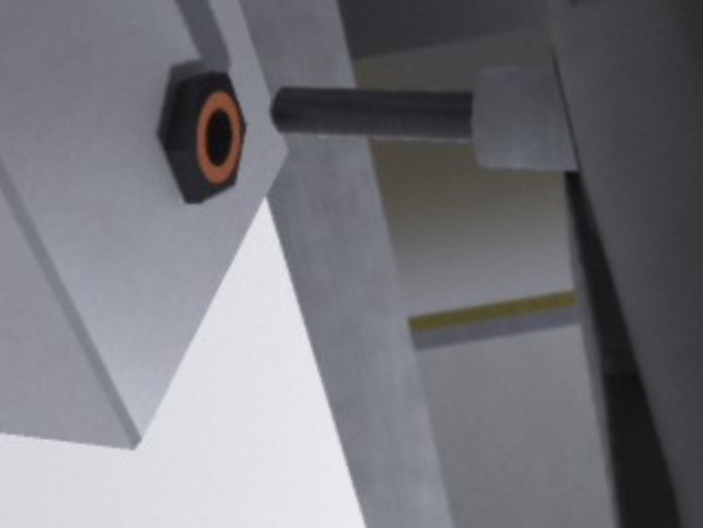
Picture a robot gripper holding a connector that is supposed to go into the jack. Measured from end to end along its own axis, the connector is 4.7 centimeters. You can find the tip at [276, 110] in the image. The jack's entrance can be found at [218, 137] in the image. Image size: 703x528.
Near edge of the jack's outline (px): [204, 136]
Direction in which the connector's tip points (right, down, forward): [-0.95, -0.02, 0.32]
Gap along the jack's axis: 1.9 mm
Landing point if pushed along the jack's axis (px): [256, 109]
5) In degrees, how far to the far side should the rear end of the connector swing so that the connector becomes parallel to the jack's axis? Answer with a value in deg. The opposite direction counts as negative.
-1
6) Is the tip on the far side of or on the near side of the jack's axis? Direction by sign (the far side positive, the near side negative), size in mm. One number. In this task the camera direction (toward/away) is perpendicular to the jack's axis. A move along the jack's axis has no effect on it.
+6.6
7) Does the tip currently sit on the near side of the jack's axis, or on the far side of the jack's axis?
Far side
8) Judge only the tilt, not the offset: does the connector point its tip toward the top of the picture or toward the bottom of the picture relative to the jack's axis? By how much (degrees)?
0°
